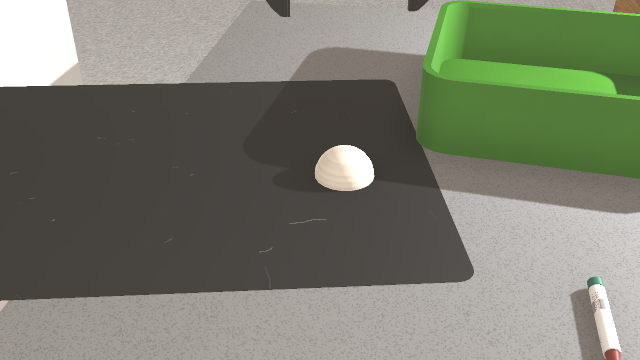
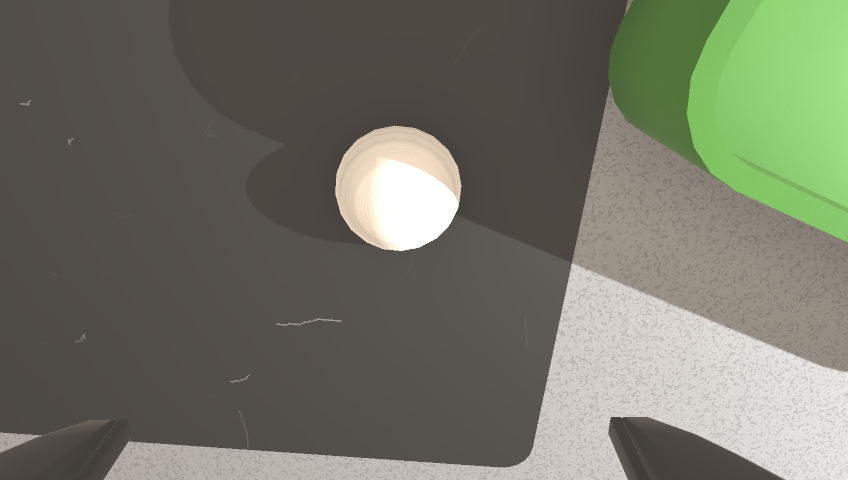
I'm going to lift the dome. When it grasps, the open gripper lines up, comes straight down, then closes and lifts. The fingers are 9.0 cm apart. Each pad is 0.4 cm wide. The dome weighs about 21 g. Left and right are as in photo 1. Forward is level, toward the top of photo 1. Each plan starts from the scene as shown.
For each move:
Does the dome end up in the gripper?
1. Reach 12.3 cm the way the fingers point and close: No.
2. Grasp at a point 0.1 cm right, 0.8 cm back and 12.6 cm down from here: No.
